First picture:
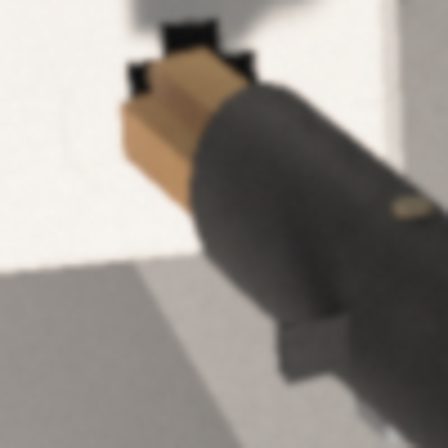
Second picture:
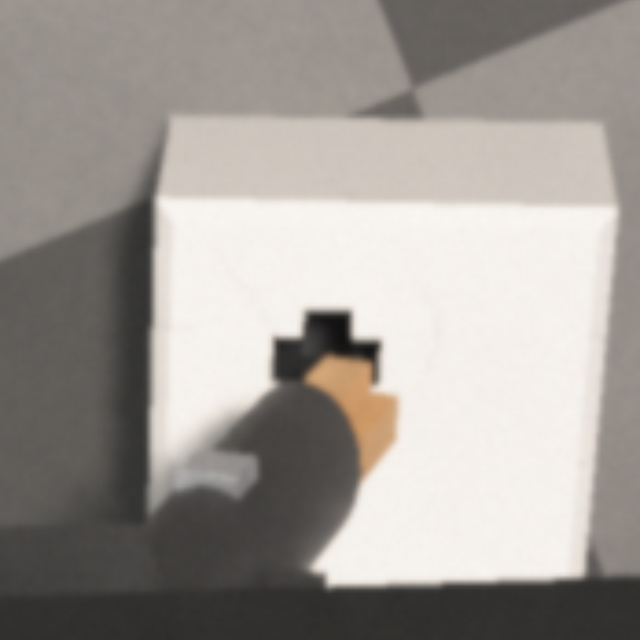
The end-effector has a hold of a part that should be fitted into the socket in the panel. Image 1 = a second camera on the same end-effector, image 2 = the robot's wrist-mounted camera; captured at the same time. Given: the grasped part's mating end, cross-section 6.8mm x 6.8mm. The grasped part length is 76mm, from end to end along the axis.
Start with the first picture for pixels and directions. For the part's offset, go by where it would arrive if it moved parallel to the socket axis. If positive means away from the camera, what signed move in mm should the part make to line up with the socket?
+1.2 mm
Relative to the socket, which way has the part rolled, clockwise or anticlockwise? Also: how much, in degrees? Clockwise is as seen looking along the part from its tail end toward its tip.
0 degrees
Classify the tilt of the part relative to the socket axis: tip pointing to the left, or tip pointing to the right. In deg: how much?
16 degrees left
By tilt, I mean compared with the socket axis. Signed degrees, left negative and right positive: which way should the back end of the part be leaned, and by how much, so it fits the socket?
-16°
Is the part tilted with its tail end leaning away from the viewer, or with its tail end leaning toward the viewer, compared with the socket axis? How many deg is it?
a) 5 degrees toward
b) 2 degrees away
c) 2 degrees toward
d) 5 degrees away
d
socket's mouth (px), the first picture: x=193, y=83
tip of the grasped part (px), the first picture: x=179, y=114
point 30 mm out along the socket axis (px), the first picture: x=274, y=314
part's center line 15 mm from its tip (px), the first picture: x=300, y=218
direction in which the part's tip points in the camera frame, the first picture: [-0.46, -0.46, 0.76]
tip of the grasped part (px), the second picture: x=347, y=409
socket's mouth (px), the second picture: x=325, y=361
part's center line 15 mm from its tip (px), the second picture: x=274, y=494
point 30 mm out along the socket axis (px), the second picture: x=317, y=548
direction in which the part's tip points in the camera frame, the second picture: [0.41, -0.46, 0.79]
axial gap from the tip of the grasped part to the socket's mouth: 6.2 mm
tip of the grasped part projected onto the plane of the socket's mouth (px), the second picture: x=348, y=373
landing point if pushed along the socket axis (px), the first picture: x=164, y=71
